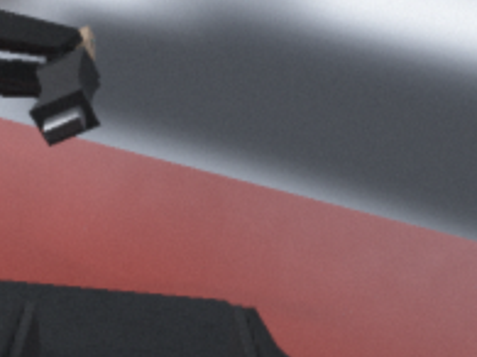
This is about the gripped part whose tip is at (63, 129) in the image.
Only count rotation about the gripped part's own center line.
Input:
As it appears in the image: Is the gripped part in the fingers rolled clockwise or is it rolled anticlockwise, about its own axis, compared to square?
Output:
Anticlockwise
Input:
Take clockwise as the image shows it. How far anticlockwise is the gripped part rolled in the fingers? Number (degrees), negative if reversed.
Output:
19
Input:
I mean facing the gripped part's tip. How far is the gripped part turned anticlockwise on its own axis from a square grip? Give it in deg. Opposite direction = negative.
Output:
19
